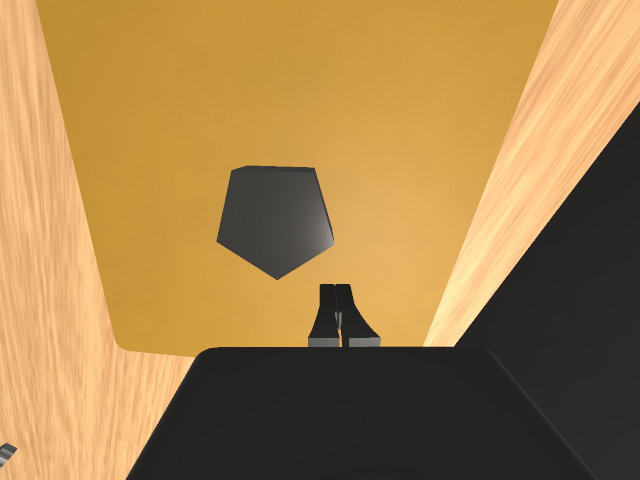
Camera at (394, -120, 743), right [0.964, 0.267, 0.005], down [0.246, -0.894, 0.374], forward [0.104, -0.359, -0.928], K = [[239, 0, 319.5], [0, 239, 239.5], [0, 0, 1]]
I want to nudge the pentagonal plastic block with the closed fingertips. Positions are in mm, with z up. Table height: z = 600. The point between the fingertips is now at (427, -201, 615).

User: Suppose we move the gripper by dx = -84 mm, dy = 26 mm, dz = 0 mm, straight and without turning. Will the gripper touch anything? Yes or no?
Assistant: Yes

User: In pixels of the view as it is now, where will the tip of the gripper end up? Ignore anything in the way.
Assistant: (202, 220)
